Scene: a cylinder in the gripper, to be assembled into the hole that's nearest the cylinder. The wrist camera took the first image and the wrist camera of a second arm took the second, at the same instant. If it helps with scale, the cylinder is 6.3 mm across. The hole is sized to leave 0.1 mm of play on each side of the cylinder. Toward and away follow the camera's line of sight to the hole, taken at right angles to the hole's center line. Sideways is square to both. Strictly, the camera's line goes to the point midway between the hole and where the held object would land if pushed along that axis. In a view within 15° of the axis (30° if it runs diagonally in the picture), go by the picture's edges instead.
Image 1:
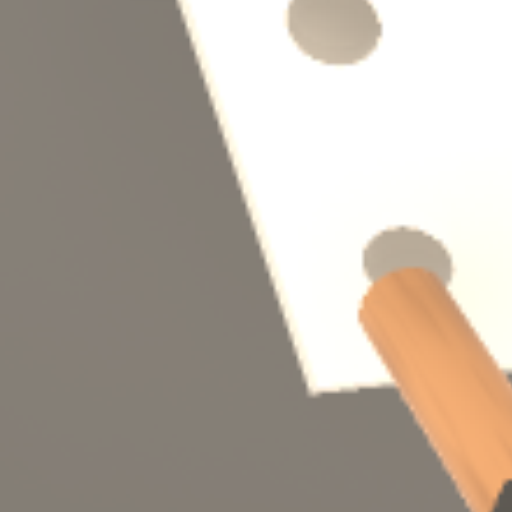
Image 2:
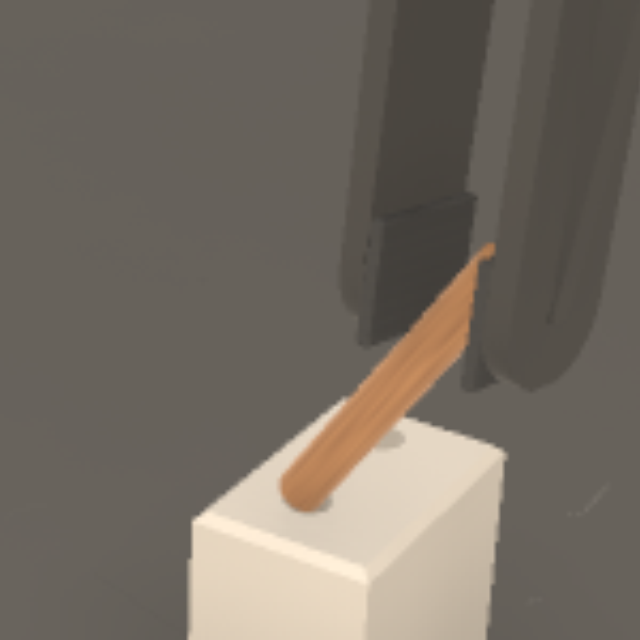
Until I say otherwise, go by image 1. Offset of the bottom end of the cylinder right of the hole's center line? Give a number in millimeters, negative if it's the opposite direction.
1.0

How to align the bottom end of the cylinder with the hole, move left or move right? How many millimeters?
left, 1.0 mm

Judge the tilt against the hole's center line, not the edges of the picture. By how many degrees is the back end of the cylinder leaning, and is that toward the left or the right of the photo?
31°, toward the right.

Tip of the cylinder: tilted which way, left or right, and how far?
31° to the left
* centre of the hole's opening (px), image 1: x=407, y=265
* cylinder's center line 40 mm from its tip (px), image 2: x=457, y=316

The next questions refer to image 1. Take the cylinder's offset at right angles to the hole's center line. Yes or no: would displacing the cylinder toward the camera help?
Yes

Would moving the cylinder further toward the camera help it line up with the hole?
Yes
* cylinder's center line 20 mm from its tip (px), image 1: x=501, y=460
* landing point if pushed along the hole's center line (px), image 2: x=300, y=506
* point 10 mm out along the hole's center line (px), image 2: x=312, y=433
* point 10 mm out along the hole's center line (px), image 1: x=365, y=345
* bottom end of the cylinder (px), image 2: x=300, y=490
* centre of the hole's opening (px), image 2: x=308, y=500
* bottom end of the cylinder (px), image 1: x=402, y=305
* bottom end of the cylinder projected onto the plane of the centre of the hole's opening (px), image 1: x=412, y=286
